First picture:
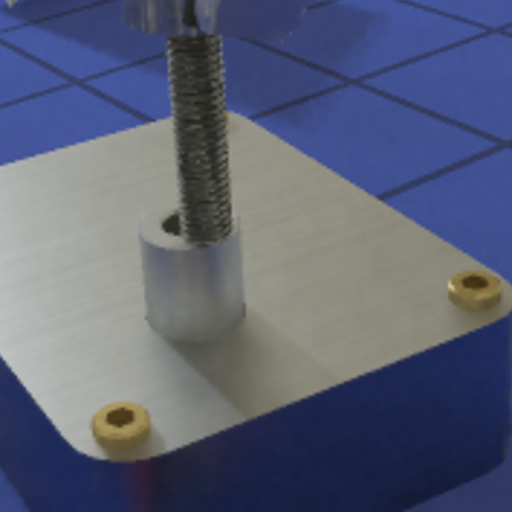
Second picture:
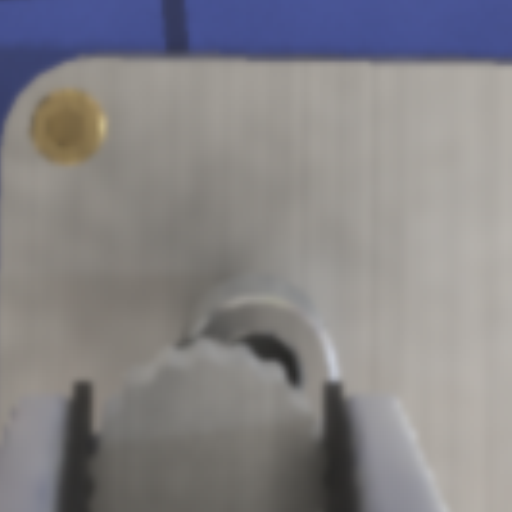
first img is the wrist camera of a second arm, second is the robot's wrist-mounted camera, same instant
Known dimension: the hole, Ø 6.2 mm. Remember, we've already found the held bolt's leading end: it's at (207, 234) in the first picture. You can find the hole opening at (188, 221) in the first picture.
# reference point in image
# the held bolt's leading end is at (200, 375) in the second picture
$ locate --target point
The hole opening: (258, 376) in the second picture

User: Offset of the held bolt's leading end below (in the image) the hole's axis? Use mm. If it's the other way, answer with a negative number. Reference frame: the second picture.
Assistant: -0.1
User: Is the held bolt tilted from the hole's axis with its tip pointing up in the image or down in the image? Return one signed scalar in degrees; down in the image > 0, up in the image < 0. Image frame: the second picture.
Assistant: -1
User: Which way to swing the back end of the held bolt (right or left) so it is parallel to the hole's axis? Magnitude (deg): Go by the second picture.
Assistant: Left, 1°
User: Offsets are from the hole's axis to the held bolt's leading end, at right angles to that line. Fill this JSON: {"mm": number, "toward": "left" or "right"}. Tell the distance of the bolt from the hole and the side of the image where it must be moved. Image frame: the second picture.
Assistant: {"mm": 4.3, "toward": "right"}
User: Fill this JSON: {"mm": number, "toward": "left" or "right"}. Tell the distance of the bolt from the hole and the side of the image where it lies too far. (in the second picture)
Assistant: {"mm": 4.3, "toward": "left"}
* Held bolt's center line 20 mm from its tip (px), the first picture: (195, 65)
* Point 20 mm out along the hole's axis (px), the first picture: (176, 57)
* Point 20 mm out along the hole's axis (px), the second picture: (265, 434)
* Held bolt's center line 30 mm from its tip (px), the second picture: (208, 475)
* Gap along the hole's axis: 0.2 mm
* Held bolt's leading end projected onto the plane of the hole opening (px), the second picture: (200, 375)
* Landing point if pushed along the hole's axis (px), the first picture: (207, 236)
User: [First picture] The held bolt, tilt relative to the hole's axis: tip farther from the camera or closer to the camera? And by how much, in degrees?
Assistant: Closer, 1°
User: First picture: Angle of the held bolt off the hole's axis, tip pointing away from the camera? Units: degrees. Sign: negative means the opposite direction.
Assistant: -1
